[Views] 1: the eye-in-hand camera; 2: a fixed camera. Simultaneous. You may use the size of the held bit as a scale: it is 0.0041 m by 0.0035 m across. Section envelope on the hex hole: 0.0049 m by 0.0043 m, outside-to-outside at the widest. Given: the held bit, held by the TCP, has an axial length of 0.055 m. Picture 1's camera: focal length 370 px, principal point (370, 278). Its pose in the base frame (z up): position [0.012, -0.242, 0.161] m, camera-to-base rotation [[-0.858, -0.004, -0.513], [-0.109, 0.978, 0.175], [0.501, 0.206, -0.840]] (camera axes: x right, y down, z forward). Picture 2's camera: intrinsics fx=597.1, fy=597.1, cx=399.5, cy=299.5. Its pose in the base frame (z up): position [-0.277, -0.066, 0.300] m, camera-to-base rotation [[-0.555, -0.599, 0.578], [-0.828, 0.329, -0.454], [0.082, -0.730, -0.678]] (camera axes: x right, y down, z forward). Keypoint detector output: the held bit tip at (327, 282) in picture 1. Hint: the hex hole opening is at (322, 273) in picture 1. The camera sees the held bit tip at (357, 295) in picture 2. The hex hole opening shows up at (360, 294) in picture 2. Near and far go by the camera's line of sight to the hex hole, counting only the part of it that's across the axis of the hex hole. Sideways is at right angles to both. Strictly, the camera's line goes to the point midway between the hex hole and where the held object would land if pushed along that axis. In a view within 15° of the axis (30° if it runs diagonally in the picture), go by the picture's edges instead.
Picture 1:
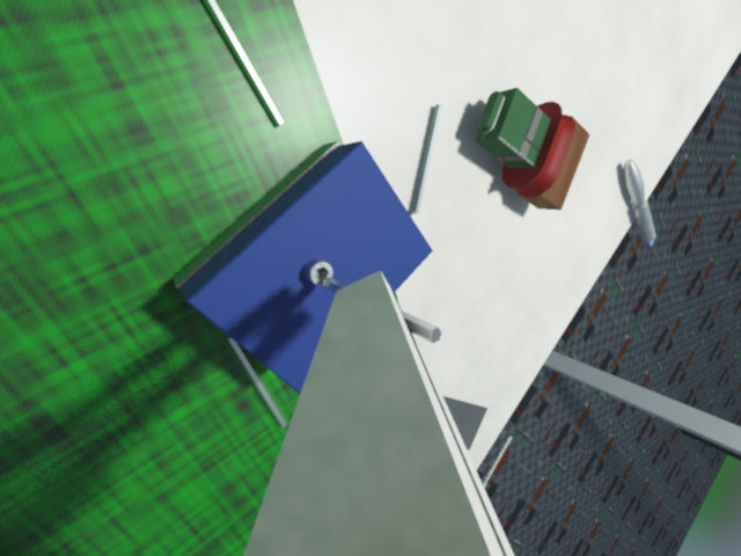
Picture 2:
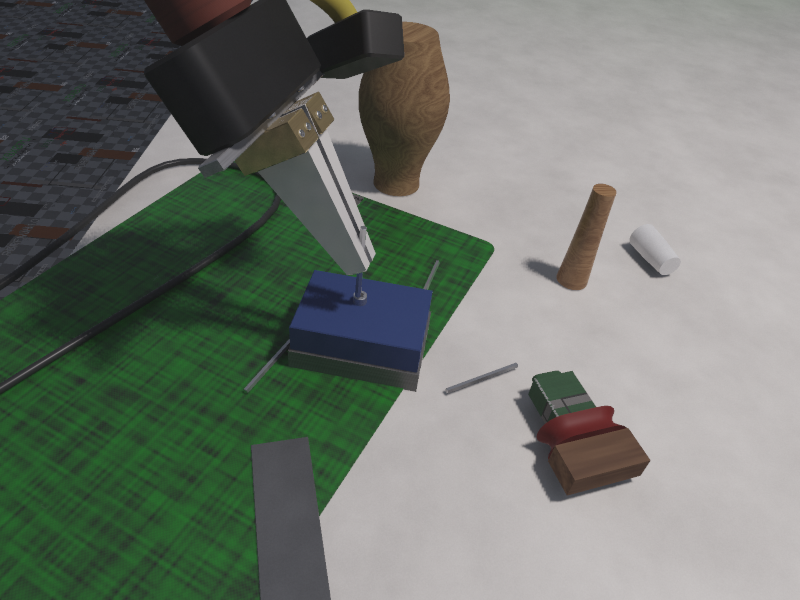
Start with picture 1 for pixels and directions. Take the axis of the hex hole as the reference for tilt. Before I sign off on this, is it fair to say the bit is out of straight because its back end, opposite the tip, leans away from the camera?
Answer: Yes

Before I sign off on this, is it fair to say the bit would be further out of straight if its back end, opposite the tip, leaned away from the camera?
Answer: Yes

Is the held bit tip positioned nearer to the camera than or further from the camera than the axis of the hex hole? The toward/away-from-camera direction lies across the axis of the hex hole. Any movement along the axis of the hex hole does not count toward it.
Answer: Further

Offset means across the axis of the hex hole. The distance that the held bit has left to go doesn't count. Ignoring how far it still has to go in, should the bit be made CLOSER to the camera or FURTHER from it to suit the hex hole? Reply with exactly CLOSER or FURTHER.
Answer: CLOSER

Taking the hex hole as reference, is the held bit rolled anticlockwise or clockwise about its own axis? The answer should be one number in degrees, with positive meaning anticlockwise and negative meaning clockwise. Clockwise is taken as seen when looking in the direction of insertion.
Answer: 3
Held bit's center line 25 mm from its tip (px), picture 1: (365, 301)
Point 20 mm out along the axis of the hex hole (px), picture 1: (347, 286)
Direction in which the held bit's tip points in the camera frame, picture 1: [-0.55, -0.21, 0.81]
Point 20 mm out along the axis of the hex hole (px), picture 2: (361, 270)
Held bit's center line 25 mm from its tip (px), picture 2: (360, 266)
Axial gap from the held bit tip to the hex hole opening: 1.7 mm
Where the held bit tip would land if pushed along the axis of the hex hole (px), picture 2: (357, 297)
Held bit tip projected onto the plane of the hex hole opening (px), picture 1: (325, 281)
